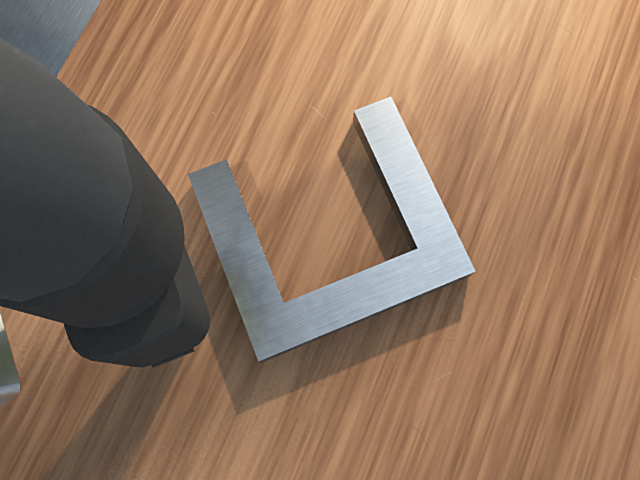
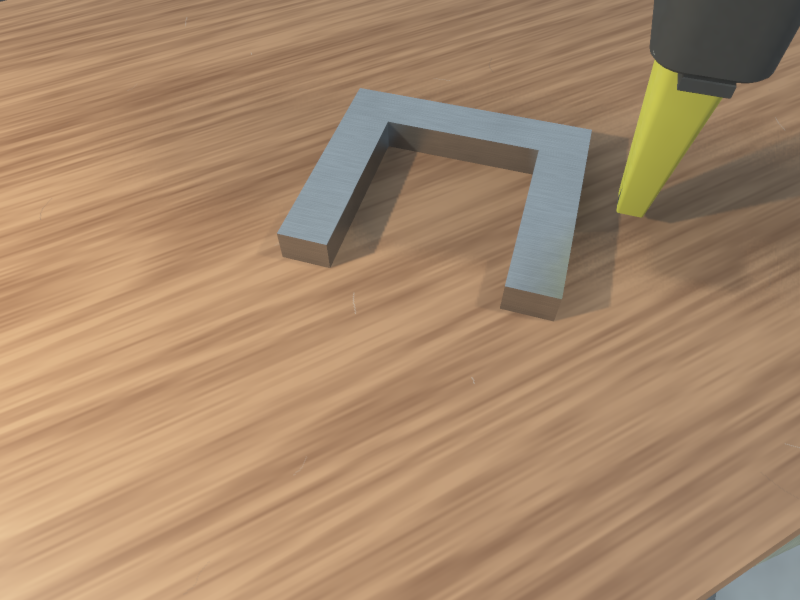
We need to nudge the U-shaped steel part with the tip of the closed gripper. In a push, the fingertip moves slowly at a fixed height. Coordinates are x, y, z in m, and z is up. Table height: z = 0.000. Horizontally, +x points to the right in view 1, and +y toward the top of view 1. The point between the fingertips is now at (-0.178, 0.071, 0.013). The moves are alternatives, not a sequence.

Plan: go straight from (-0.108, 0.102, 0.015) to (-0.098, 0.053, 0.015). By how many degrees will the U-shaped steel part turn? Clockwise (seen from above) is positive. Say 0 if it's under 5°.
-10

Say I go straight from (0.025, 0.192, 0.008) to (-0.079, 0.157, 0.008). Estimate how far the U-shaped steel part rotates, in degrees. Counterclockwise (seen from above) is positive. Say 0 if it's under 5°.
17

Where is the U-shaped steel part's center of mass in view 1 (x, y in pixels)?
(336, 243)

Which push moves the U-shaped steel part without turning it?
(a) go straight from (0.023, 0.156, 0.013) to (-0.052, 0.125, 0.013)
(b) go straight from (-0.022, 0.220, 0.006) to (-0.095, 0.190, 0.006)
(a)

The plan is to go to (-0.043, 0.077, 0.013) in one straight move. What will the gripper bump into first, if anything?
The U-shaped steel part

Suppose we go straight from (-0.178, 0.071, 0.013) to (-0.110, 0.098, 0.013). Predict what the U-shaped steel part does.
It slides along with almost no turn.

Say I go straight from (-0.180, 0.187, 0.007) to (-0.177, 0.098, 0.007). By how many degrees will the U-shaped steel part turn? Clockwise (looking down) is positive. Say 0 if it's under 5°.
-28

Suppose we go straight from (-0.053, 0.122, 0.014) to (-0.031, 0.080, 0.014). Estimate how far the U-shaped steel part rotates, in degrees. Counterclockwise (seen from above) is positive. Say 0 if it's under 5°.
-10

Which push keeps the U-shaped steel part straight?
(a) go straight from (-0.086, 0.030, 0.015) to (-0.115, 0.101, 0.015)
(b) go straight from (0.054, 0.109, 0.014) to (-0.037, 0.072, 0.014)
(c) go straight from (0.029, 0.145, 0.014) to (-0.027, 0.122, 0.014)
(c)

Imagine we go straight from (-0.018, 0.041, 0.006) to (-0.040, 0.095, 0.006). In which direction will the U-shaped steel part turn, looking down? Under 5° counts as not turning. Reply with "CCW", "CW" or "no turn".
CCW
